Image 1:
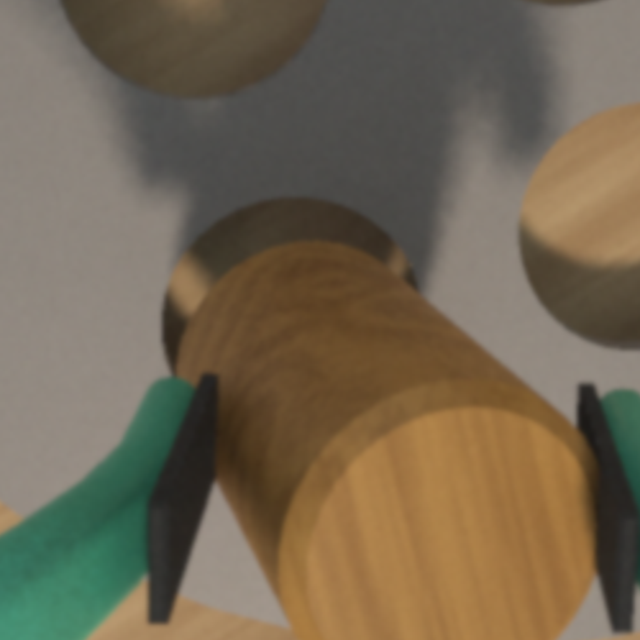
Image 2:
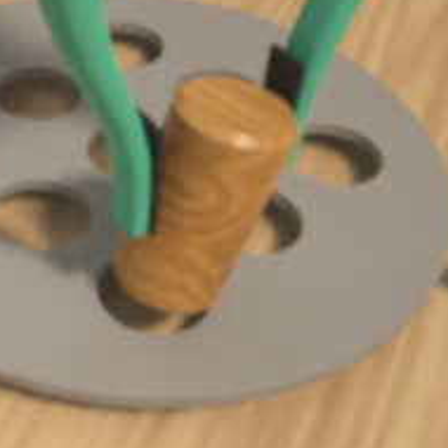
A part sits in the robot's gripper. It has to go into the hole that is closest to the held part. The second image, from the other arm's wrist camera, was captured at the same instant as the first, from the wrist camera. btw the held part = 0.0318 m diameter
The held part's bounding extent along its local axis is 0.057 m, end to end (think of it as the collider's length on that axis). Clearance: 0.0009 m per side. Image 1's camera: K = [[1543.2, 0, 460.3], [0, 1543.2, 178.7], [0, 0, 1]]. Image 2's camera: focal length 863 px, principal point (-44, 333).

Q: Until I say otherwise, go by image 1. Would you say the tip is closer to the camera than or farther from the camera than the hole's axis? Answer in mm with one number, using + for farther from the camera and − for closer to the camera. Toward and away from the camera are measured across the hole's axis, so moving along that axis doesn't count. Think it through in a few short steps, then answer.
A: Image 1: tip at (301, 361), hole at (293, 324)
Image 2: tip at (164, 279), hole at (153, 291)
Let g be the gap along the axis, d the offset away from image 1's camera, and s the offset to the right in image 1
s ≈ 0.1 mm
In image 1 it looks 4.7 mm out along the axis: 0.29 g + 0.96 d = 4.7
In image 2 it looks 4.0 mm out along the axis: 0.7 g - 0.41 d + 0.59 s = 4.0
Solving: g = 7.2 mm, d = 2.7 mm
=> +2.7

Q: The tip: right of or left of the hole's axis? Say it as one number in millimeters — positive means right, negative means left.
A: +0.1

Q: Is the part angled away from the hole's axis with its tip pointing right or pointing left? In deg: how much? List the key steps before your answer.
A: Tip at (301, 361)
50 mm back along its center line: (430, 522)
If it were straight, that would be at (332, 526)
The difference has a component of 98.2 px right
At about 10.69 px/mm, that's 98.2 / 10.69 = 9.2 mm
Its rear end leans asin(9.2 / 50) = 11° that way, so its tip points left
=> Left, 11°

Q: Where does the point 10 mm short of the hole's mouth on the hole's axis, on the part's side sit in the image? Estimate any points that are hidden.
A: (298, 347)

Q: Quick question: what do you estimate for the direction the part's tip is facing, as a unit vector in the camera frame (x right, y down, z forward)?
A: [-0.34, -0.20, 0.92]

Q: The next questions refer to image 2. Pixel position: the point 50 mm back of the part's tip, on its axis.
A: (228, 131)

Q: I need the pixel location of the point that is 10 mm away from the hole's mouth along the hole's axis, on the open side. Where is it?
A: (158, 268)

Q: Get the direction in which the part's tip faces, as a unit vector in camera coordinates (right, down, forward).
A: [-0.15, 0.70, 0.70]

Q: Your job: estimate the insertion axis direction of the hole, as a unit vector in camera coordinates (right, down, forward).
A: [0.02, 0.65, 0.76]

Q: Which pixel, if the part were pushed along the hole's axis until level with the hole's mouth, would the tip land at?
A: (160, 296)

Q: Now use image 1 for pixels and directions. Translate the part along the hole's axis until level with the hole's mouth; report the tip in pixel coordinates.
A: (298, 344)
